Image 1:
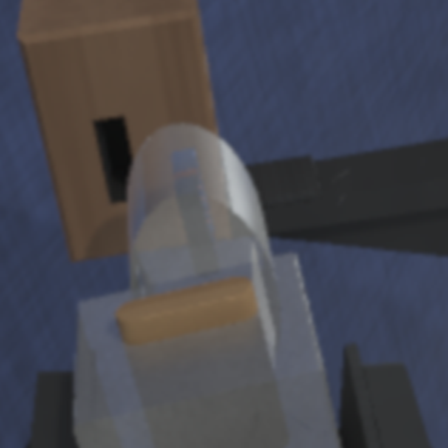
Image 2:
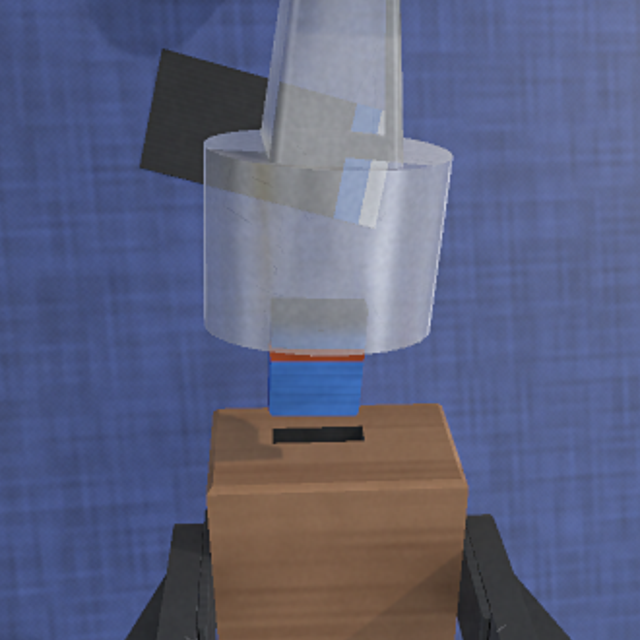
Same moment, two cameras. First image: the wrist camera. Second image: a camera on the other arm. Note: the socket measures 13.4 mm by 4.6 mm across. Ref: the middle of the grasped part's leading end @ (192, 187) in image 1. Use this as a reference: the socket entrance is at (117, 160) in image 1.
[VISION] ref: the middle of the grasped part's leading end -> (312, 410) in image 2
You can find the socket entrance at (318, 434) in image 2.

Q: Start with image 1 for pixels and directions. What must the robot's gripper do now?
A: Tilt the grasped part's tail end 4.0° away from the viewer, pivoting on its leading end. Roll it 4.4° clockwise, as seen from its tail end. Shift the grasped part 10 mm to the left. Then push it straight in.
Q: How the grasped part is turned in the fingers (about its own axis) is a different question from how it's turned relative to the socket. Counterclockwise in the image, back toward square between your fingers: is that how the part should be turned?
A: No
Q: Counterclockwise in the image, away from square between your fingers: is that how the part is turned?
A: Yes
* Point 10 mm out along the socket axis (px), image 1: (117, 194)
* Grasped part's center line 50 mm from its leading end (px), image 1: (215, 375)
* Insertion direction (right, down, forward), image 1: [-0.07, -0.60, 0.80]
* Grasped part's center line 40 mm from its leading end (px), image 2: (333, 85)
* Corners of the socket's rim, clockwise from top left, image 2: (272, 428), (362, 426), (364, 441), (272, 443)
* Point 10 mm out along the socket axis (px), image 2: (317, 371)
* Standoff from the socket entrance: 9 mm
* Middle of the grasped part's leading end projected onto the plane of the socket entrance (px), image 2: (313, 470)
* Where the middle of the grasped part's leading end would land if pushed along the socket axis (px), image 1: (189, 157)
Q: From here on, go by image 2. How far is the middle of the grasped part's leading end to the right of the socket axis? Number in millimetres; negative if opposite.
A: -1
